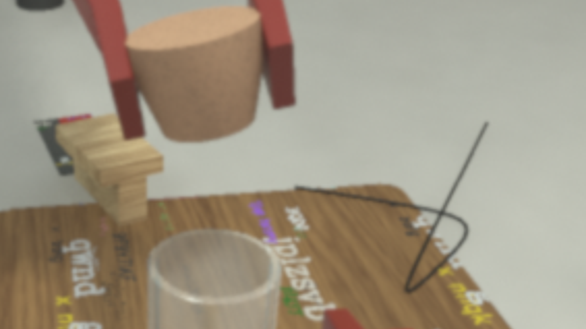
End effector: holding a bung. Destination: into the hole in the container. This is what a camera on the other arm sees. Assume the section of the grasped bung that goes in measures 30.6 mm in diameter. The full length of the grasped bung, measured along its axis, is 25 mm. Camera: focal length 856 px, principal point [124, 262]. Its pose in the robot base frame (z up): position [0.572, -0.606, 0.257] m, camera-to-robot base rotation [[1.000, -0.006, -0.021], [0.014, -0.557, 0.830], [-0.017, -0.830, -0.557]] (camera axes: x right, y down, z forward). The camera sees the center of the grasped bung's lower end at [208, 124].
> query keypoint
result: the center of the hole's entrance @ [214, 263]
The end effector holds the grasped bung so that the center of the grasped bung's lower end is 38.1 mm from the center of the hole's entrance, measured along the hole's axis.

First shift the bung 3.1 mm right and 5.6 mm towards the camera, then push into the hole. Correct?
Not yet. Tilt the bung's top 12° right and 4° towards the camera, pivoting on its lower end. Then make that move, and slide it straight in.

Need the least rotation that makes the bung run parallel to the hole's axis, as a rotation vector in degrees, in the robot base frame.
[5, 11, 0]

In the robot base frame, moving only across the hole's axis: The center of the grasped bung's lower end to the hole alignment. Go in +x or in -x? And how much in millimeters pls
2.5 mm +x

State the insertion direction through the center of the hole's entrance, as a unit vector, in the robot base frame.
[0.00, 0.00, -1.00]

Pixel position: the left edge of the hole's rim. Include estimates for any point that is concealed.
[156, 260]

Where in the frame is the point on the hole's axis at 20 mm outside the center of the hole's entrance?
[217, 198]

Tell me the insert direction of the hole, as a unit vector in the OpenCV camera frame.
[0.02, 0.83, 0.56]

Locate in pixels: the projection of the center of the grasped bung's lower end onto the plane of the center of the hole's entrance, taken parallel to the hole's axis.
[203, 251]

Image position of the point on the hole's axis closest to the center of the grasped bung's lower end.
[220, 134]

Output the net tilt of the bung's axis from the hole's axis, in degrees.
12

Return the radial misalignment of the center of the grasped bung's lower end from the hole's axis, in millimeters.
6.4
